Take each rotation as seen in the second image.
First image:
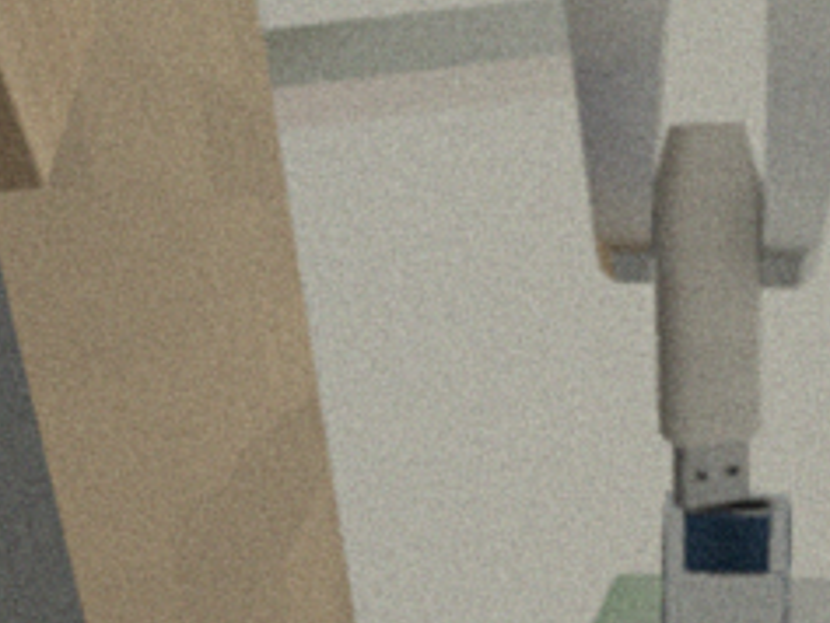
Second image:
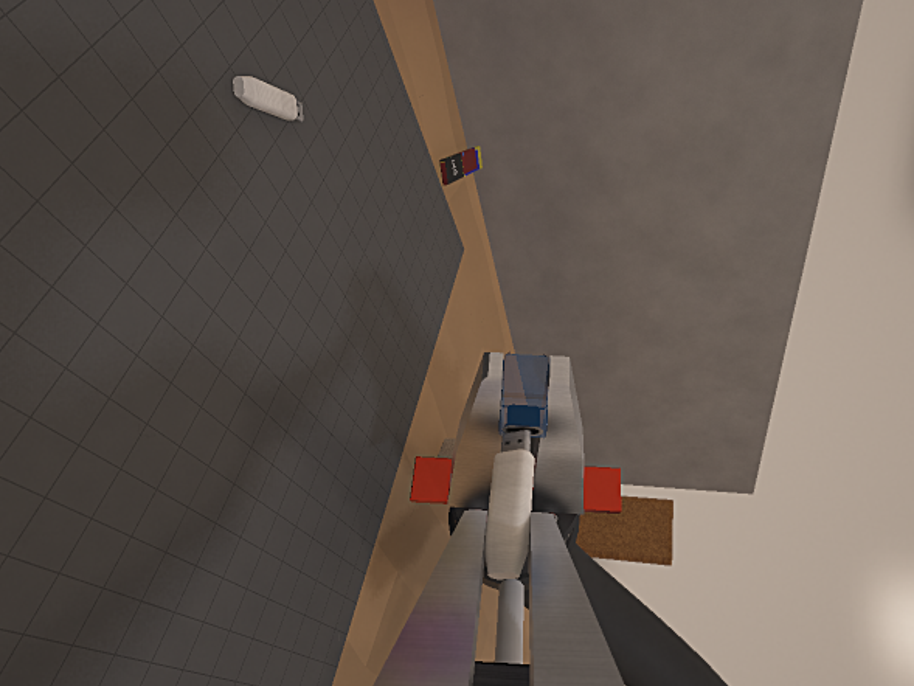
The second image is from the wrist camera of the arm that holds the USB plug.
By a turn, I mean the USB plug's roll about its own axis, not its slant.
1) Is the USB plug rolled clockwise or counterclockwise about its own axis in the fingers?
Counterclockwise
